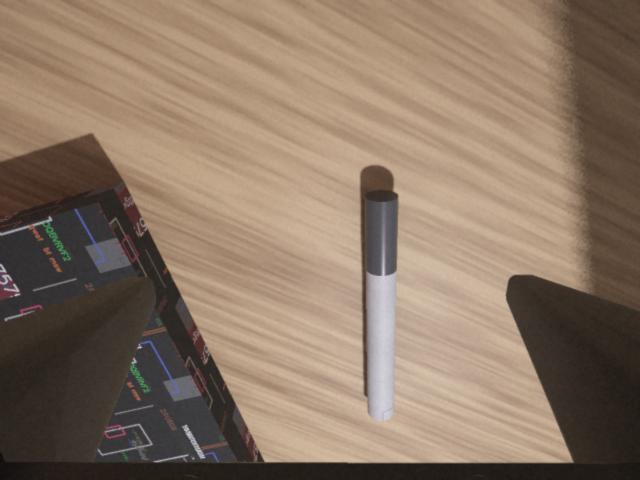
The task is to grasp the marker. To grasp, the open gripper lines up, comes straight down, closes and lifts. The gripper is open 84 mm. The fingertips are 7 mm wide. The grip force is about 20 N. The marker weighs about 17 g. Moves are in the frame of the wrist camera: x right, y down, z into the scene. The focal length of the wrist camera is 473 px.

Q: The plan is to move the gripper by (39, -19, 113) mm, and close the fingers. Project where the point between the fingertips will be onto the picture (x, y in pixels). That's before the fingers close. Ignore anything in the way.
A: (405, 223)

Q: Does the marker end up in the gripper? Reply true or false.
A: false

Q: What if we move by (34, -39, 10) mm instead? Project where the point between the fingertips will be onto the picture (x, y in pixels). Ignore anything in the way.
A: (460, 135)

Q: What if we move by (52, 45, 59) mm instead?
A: (469, 396)

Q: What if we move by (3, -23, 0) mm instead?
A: (342, 192)

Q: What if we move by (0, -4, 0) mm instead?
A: (329, 269)
